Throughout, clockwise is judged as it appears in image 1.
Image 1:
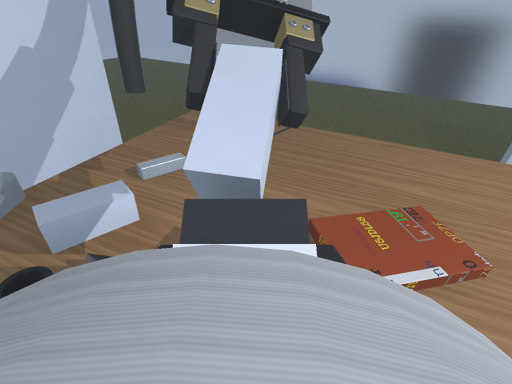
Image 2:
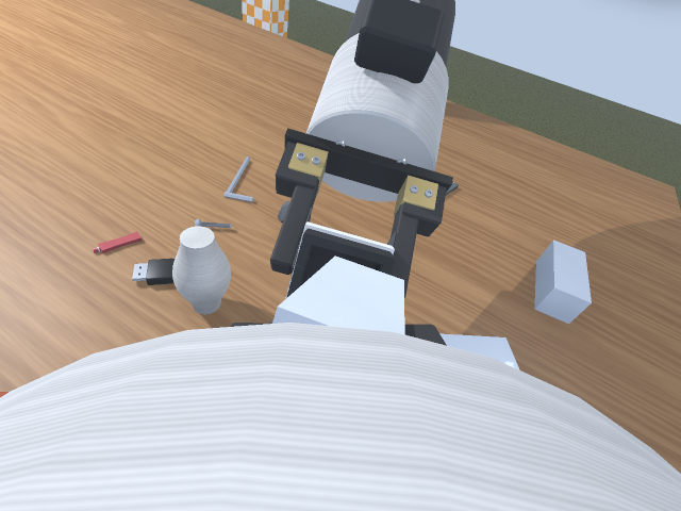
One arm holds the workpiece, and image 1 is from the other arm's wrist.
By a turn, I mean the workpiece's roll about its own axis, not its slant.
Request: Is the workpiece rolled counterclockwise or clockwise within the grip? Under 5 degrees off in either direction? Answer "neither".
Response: counterclockwise
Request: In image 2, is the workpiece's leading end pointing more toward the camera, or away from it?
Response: away
